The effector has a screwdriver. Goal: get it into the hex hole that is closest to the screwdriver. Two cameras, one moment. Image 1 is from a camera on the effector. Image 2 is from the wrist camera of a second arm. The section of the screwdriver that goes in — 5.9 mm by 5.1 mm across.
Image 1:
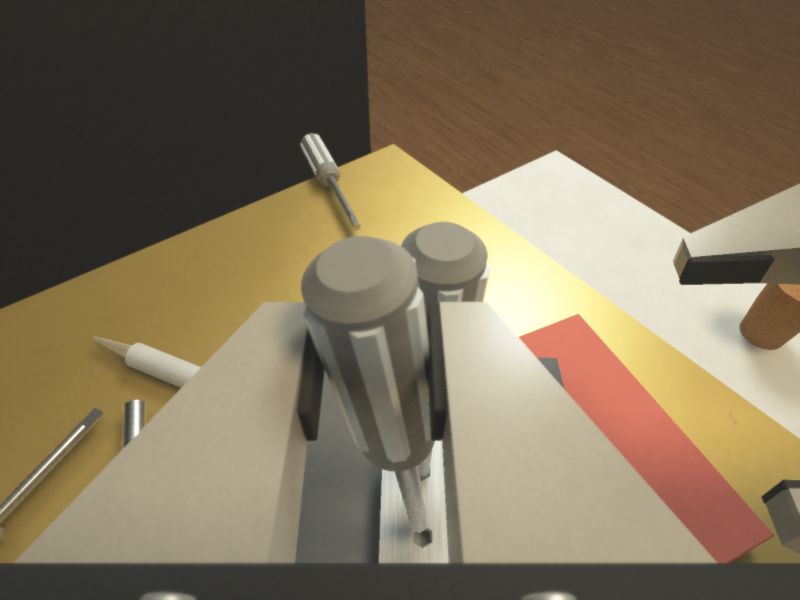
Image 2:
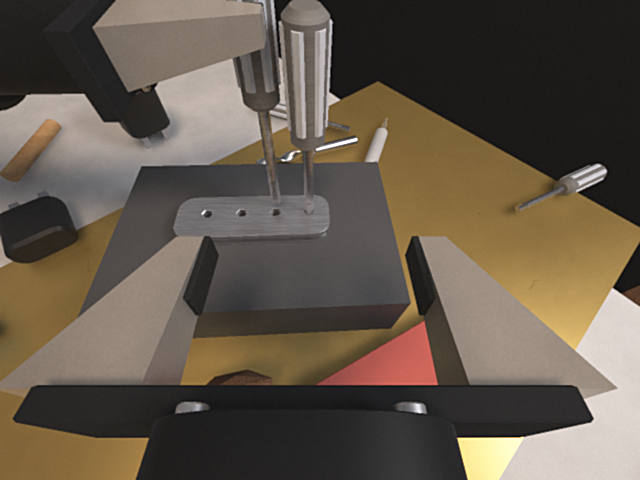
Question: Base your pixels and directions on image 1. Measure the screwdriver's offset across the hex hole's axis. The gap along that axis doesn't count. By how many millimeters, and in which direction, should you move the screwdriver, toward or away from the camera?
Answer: 1 mm toward the camera
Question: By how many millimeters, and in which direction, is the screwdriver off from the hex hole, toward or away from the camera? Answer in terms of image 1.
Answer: 1 mm away from the camera
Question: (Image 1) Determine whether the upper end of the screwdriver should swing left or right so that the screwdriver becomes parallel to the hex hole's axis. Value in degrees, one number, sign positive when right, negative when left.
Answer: 7
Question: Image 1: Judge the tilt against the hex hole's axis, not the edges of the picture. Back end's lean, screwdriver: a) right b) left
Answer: b
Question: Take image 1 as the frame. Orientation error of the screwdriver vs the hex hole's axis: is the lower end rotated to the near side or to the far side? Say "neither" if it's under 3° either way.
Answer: neither
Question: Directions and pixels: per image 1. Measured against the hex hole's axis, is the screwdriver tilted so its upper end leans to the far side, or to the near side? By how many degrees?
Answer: 1° to the near side
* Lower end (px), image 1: (419, 523)
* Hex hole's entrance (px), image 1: (422, 536)
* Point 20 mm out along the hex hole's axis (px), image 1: (425, 516)
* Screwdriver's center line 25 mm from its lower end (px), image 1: (412, 495)
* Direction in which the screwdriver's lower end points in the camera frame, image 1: [0.12, 0.64, 0.76]
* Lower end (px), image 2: (276, 201)
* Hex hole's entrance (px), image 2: (275, 211)
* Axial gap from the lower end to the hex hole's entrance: 8 mm
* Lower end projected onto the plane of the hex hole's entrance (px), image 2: (277, 210)
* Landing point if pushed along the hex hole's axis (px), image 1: (418, 531)
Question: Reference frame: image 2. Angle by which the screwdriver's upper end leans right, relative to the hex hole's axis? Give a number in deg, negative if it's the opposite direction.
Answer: 1
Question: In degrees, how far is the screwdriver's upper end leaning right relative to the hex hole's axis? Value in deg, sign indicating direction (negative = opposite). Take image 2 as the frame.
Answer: 1
